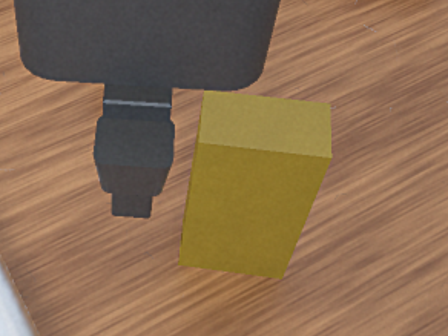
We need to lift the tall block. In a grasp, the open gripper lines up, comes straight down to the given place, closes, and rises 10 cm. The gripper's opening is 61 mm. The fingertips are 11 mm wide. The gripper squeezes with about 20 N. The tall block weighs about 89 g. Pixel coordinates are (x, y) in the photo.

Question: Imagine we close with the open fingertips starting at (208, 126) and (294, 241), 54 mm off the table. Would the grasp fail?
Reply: No.
